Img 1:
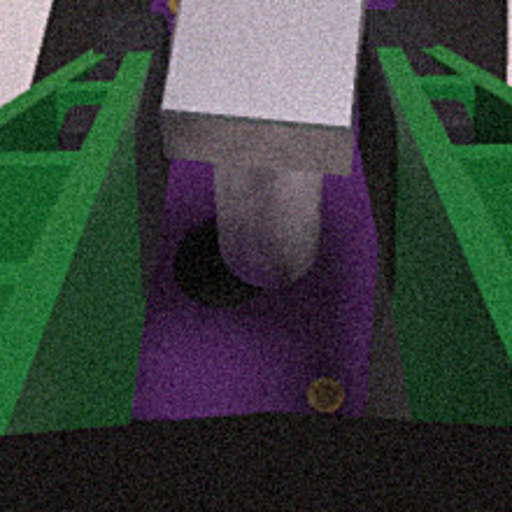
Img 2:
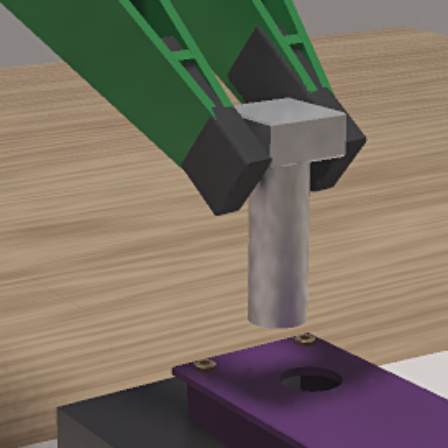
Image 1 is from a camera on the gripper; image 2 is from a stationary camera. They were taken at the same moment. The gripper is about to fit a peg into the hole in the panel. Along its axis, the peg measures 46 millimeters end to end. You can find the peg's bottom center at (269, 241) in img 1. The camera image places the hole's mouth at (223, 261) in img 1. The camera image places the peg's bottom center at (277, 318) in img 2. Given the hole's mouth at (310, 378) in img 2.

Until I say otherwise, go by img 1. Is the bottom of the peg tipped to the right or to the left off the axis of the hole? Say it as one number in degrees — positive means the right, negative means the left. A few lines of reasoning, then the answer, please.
Bottom at (269, 241)
30 mm back along its center line: (267, 123)
If it were straight, that would be at (267, 123)
The difference has a component of 0.0 px to the right
At about 8.86 px/mm, that's 0.0 / 8.86 = 0.0 mm
Its back end leans asin(0.0 / 30) = 0° that way
=> 0

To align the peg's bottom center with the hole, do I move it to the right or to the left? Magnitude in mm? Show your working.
Bottom at (269, 241), hole at (223, 261)
Gap along the axis ≈ 14.8 mm
Pushed straight in, it lands at (269, 288)
Its miss has a component of 45.3 px to the right
Scale that way ≈ 7.06 px/mm
Offset = 45.3 / 7.06 = 6.4 mm
=> left, 6.4 mm

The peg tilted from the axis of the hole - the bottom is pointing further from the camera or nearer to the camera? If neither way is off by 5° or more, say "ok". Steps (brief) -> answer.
If it were straight, the peg would be seen about 26° from end-on
It's seen about 26° from end-on
Its back end leans 26 - 26 = 0°
=> ok

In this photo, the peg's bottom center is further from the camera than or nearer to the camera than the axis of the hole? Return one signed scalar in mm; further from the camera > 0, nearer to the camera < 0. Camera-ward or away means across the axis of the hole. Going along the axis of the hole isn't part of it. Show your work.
Img 1: bottom at (269, 241), hole at (223, 261)
Img 2: bottom at (277, 318), hole at (310, 378)
Let g be the gap along the axis, d the offset away from img 1's camera, and s the offset to the right in img 1
s ≈ 6.4 mm
In img 1 it looks 2.1 mm out along the axis: 0.43 g + 0.9 d - 0.04 s = 2.1
In img 2 it looks 13.0 mm out along the axis: 0.92 g - 0.25 d - 0.29 s = 13.0
Solving: g = 14.9 mm, d = -4.5 mm
=> -4.5
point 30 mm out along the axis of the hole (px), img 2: (313, 250)
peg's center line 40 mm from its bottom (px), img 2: (279, 139)
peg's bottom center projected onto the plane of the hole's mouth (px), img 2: (276, 381)
